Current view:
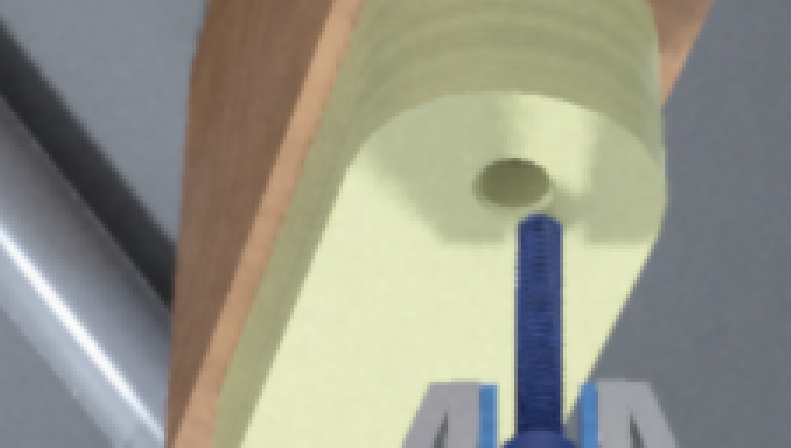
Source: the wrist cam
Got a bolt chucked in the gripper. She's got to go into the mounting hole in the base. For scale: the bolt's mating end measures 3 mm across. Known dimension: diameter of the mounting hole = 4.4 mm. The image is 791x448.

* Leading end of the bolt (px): (539, 228)
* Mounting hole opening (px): (514, 187)
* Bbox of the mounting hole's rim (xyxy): [478, 162, 551, 211]
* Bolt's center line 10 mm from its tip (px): (539, 362)
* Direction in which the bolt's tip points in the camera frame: [0.00, -0.58, 0.82]
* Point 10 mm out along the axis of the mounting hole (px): (513, 320)
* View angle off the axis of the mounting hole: 48 deg

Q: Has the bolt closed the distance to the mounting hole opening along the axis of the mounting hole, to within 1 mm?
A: Yes
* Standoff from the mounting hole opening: 0.2 mm
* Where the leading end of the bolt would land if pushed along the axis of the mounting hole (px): (539, 226)

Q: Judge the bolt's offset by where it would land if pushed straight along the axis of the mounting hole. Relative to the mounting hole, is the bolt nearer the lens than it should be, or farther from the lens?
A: Farther

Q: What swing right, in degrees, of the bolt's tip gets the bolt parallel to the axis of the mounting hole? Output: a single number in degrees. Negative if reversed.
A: 0
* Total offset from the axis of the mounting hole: 3.8 mm
